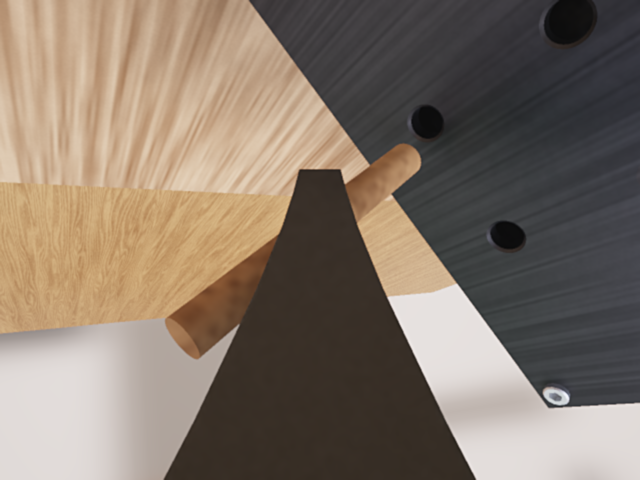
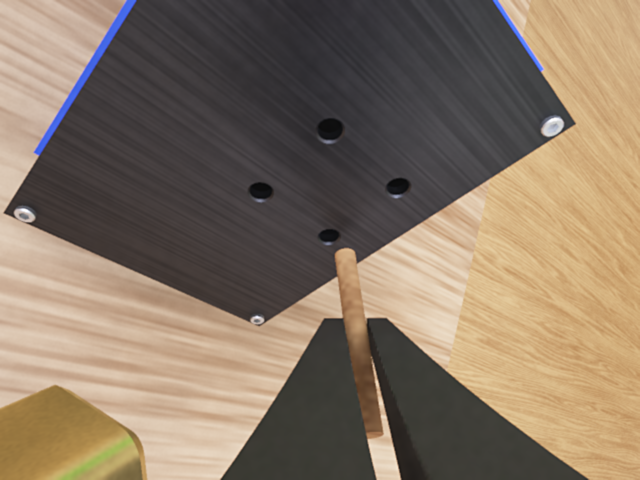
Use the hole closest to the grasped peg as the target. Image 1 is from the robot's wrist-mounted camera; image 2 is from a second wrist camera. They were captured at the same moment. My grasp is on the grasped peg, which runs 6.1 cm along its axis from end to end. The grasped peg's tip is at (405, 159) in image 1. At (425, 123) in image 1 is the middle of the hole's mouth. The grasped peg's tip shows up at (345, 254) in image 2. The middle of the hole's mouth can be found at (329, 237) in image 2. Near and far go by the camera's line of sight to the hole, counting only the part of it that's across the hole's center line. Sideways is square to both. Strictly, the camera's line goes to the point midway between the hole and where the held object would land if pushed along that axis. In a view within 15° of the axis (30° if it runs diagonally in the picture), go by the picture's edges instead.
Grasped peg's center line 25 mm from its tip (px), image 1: (337, 213)
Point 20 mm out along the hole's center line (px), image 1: (384, 158)
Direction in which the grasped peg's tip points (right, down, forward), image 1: [0.62, -0.51, 0.59]
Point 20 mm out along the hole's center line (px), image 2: (332, 280)
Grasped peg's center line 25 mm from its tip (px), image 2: (353, 317)
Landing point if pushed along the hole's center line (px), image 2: (343, 237)
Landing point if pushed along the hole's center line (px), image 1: (421, 144)

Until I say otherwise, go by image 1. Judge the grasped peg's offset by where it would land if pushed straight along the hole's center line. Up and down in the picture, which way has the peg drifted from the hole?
Down

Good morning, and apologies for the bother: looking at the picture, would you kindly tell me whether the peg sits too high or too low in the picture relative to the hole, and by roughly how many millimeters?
Too low, by 3.1 mm

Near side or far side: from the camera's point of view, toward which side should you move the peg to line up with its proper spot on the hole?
Near side

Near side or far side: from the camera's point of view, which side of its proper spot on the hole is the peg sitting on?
Far side

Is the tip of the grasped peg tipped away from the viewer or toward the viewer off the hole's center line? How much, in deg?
5° toward

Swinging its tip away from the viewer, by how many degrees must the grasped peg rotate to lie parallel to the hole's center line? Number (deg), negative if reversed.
5
